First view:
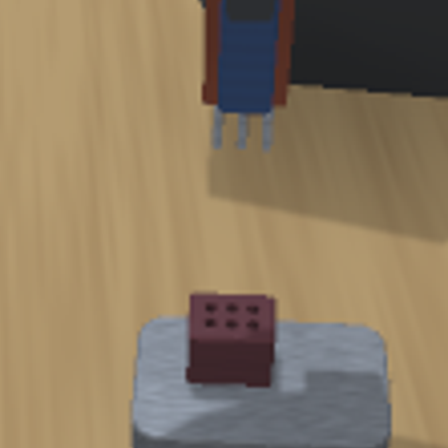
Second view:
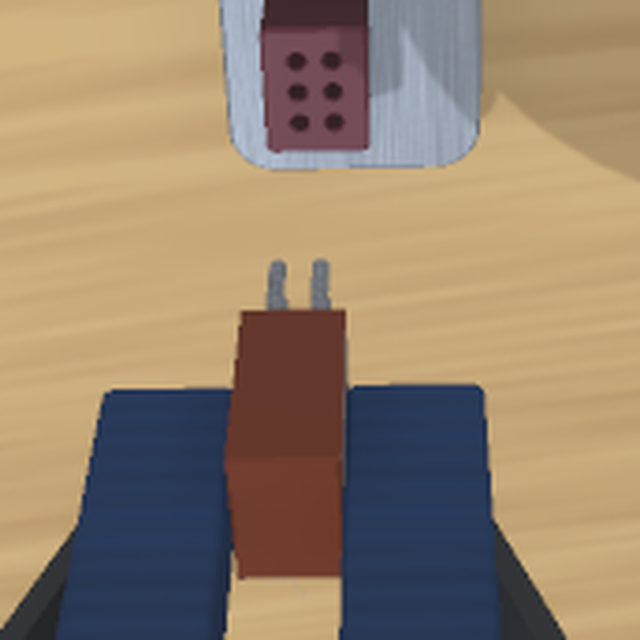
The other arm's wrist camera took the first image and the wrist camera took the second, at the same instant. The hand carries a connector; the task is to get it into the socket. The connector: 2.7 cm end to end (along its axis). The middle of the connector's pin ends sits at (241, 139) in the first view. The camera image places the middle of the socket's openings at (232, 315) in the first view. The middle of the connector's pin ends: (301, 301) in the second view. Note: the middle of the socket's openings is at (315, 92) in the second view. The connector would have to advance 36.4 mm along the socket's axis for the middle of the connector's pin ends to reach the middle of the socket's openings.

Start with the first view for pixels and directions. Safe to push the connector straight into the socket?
Yes. It's lined up and straight, so push it straight in.
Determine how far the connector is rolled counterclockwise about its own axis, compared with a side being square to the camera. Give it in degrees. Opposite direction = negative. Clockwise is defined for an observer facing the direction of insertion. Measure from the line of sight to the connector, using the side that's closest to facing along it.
1.0
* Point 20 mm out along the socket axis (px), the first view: (237, 224)
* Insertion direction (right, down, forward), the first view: [0.00, 0.70, 0.71]
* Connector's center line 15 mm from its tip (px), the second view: (294, 416)
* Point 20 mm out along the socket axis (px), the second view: (308, 197)
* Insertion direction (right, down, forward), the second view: [0.01, -0.68, 0.74]
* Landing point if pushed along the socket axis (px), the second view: (315, 92)
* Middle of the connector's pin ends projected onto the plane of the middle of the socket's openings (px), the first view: (232, 315)
